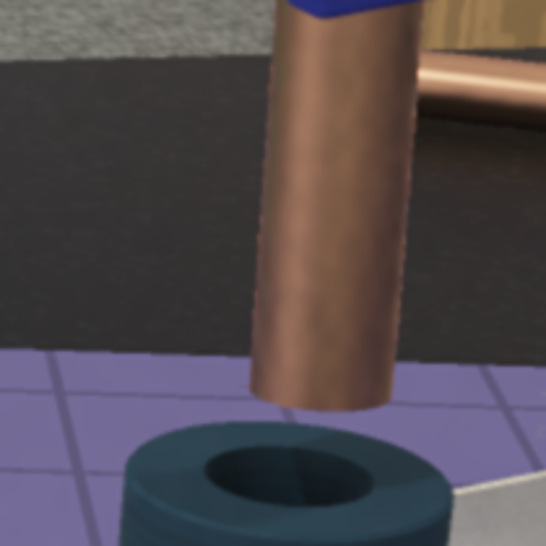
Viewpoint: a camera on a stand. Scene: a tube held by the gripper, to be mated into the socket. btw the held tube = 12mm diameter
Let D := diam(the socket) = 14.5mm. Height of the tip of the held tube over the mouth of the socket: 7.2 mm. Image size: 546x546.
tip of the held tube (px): (320, 392)
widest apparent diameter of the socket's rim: 172 px
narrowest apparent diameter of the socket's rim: 59 px
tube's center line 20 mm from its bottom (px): (337, 159)
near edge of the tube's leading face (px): (318, 411)
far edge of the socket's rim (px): (292, 447)
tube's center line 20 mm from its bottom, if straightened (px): (343, 164)

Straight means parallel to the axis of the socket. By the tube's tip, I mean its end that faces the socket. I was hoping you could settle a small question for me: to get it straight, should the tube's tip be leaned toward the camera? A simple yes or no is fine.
No

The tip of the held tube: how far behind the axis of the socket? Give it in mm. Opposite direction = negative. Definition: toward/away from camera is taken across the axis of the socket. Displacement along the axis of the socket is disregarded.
1.6
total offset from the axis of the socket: 2.5 mm
